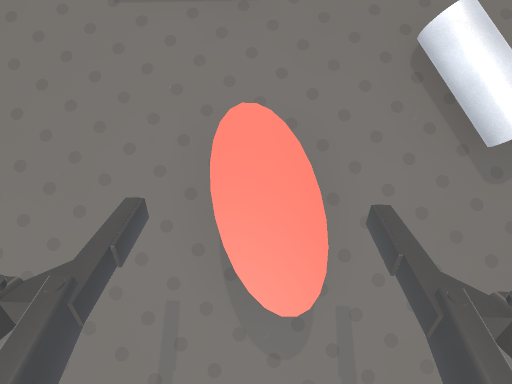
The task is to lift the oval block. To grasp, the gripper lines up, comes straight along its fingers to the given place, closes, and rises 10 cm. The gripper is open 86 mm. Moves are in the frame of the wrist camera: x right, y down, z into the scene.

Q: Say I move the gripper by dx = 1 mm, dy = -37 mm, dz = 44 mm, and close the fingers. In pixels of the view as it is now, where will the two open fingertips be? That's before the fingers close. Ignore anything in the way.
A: [180, 135] and [338, 139]

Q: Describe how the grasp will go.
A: It's held firmly, and lifts cleanly.

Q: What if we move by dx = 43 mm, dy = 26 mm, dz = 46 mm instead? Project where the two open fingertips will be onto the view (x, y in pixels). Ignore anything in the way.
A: [257, 249] and [412, 253]

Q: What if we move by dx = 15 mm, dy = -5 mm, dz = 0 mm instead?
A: [184, 195] and [405, 201]
